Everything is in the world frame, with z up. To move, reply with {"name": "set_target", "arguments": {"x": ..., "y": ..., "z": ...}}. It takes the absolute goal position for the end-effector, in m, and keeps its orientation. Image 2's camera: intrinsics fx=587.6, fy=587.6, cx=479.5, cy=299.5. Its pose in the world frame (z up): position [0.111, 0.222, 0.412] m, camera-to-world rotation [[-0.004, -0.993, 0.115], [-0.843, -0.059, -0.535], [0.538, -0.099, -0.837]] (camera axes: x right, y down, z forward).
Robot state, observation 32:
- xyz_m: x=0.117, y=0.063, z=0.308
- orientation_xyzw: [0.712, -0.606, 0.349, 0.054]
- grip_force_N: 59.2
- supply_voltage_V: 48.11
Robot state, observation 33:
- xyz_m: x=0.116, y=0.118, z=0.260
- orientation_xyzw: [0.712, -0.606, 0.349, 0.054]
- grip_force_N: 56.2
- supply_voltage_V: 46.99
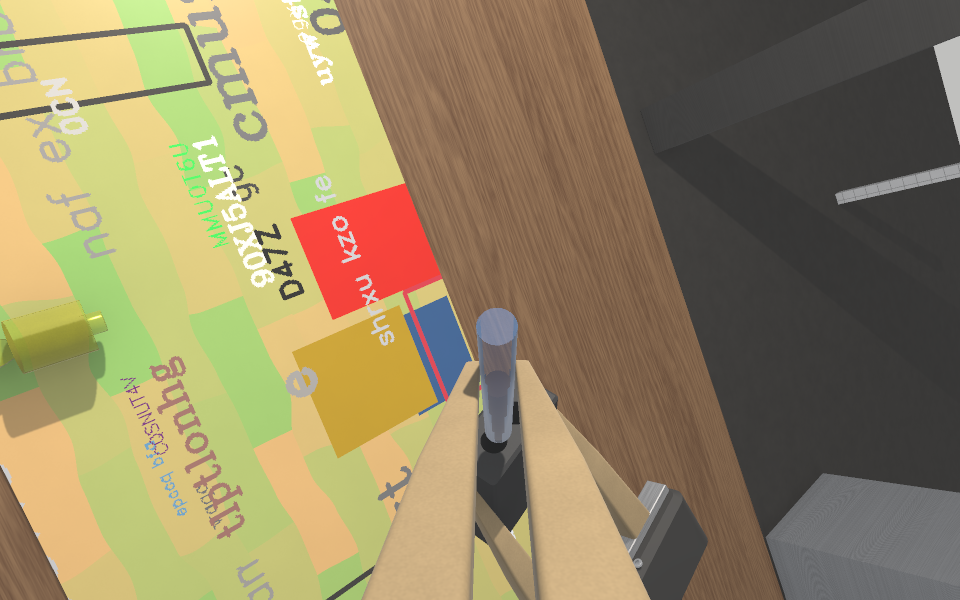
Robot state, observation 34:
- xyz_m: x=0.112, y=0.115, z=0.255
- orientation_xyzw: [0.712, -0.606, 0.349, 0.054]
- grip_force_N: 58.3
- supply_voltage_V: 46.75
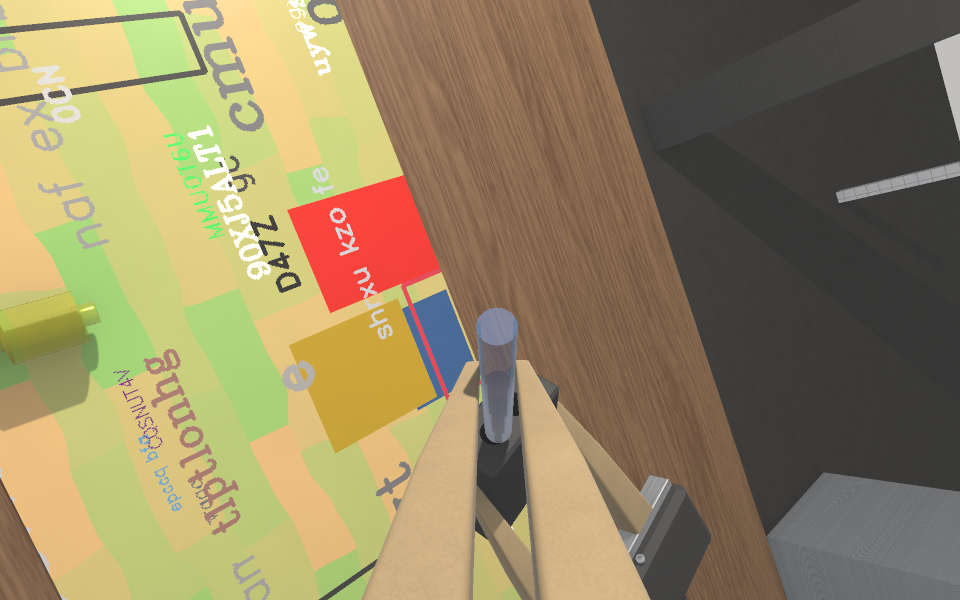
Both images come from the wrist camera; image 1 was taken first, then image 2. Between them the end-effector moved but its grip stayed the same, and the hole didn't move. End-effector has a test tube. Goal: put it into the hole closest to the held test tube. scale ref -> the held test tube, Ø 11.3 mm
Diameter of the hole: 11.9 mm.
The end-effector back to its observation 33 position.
{"name": "set_target", "arguments": {"x": 0.116, "y": 0.118, "z": 0.260}}
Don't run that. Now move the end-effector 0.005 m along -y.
{"name": "set_target", "arguments": {"x": 0.112, "y": 0.110, "z": 0.255}}
